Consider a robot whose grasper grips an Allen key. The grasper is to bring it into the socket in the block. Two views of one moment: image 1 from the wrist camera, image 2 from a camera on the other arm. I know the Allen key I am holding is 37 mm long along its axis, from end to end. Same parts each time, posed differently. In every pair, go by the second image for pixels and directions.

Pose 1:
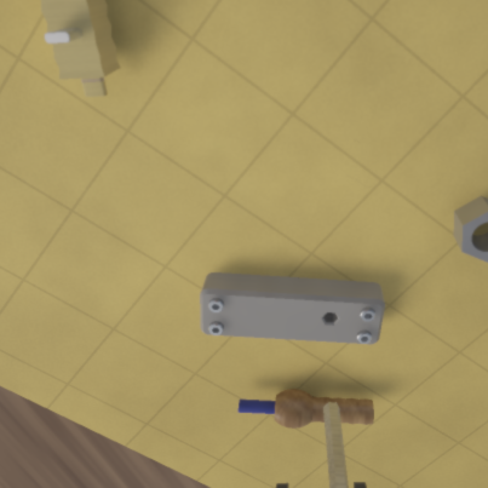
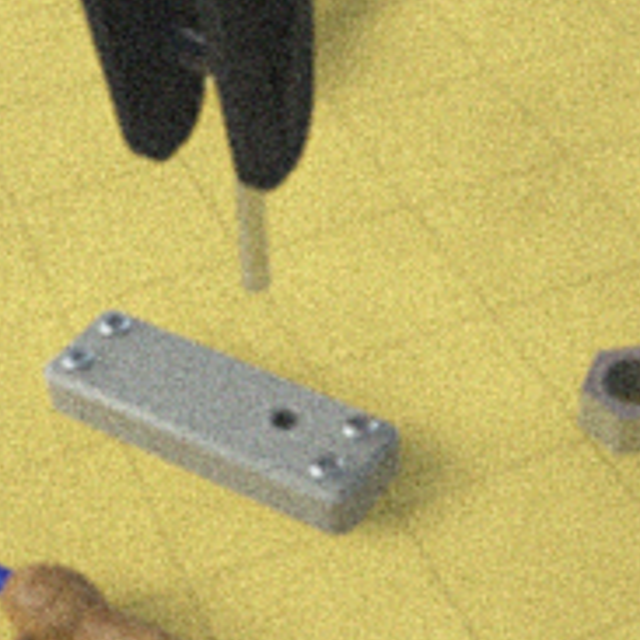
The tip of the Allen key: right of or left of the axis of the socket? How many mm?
2 mm left
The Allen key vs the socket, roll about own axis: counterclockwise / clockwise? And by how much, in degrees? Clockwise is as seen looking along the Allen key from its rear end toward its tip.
6.0° clockwise
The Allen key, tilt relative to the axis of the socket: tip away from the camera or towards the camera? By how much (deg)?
1.7° away

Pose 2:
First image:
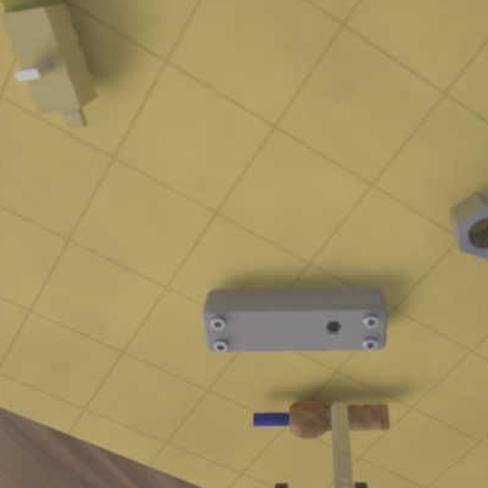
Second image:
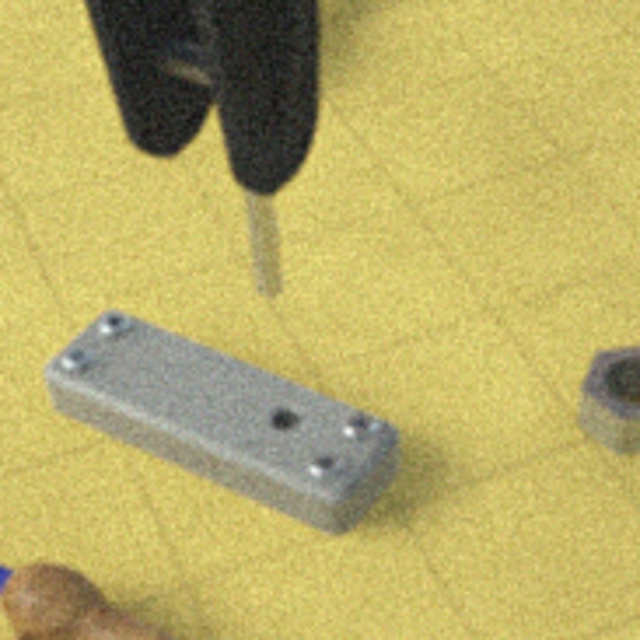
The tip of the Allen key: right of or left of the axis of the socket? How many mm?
0 mm
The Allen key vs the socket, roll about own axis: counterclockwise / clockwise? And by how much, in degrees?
0.0°
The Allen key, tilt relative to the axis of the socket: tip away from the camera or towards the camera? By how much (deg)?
0.0°
